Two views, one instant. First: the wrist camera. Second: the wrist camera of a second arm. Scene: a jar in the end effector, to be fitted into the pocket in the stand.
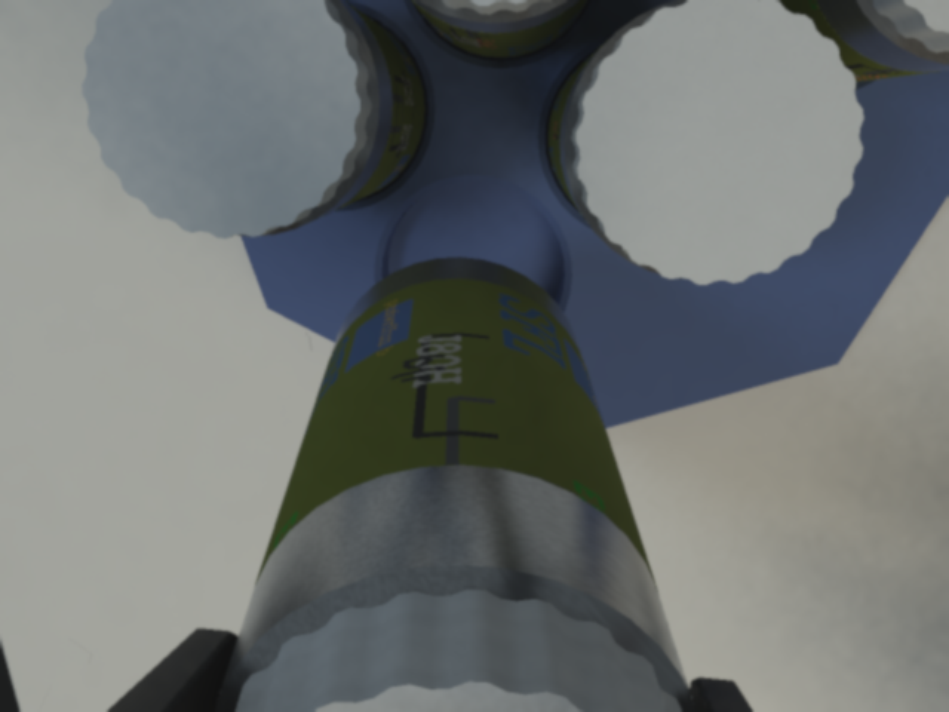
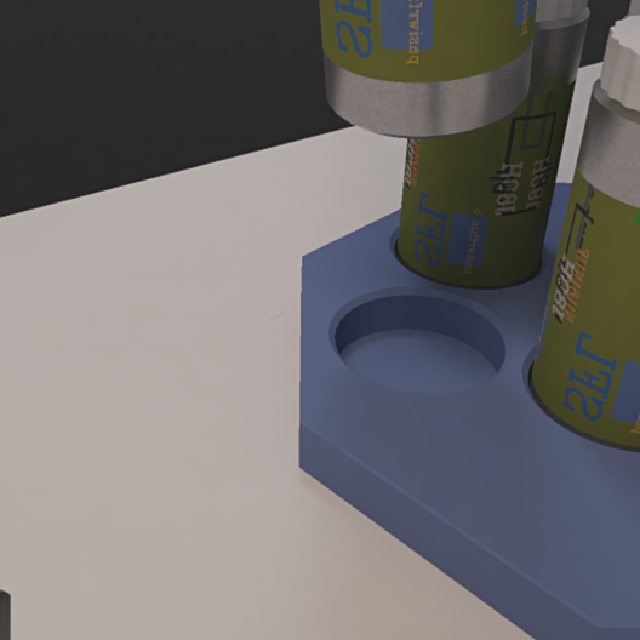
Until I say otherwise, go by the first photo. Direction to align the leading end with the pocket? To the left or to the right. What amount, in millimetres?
0.4 mm left

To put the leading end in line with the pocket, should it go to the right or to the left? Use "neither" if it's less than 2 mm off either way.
neither

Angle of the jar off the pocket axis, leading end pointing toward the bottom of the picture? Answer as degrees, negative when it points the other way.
-9

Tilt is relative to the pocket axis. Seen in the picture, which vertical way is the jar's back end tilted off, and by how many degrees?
Down, 9°

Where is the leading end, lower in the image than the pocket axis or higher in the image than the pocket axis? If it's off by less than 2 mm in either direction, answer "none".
Lower
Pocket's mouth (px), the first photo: x=472, y=275
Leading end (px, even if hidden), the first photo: x=456, y=373
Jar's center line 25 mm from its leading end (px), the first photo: x=456, y=429
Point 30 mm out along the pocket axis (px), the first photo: x=467, y=294
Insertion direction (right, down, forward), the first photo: [0.04, -0.24, 0.97]
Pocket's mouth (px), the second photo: x=420, y=335
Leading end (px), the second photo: x=425, y=91
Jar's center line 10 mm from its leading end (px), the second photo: x=426, y=55
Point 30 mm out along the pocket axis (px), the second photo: x=429, y=253
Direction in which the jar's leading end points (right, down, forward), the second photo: [0.11, 0.74, 0.66]
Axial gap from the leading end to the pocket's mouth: 80.3 mm
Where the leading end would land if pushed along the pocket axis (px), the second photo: x=400, y=342
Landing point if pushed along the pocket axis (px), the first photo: x=474, y=301
